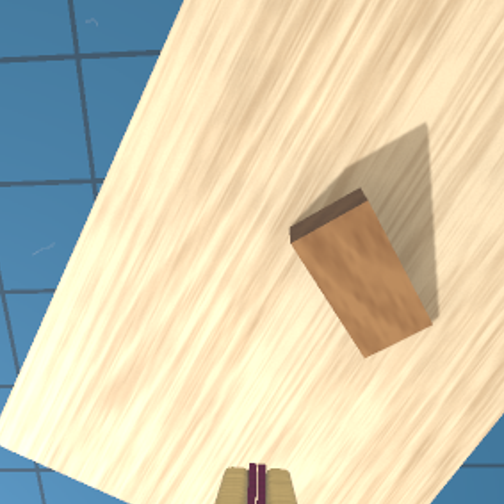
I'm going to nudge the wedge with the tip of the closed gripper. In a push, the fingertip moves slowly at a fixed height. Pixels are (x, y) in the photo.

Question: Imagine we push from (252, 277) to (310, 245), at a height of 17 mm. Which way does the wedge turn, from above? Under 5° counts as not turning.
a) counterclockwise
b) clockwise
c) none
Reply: b
